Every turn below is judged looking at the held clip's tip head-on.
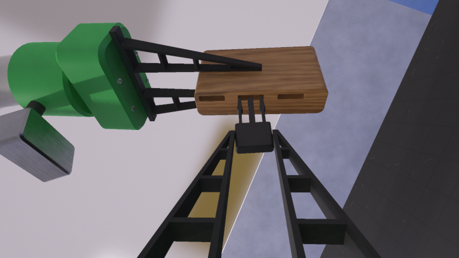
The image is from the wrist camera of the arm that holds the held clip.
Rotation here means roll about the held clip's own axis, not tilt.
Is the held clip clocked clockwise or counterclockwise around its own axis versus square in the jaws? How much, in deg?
0°
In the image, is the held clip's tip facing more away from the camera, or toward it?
Away
